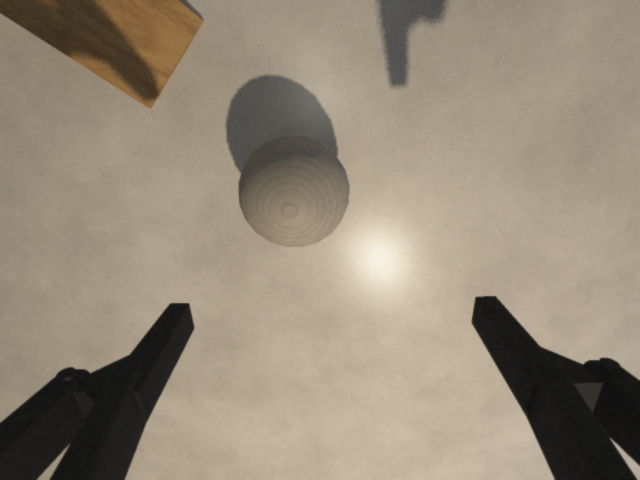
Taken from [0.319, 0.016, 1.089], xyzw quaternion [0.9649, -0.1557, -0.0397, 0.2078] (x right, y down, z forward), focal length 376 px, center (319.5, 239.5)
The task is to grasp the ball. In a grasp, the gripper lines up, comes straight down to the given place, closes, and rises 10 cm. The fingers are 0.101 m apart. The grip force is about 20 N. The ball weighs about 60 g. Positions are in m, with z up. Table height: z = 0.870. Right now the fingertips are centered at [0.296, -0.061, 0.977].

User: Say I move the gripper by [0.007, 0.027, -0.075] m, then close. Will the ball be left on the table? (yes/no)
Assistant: no

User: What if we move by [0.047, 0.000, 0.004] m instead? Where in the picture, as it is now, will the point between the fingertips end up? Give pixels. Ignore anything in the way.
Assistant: [466, 284]

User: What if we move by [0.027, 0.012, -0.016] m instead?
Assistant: [390, 243]

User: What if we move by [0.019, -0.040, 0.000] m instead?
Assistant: [409, 381]

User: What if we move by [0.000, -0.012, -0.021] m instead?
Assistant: [339, 307]
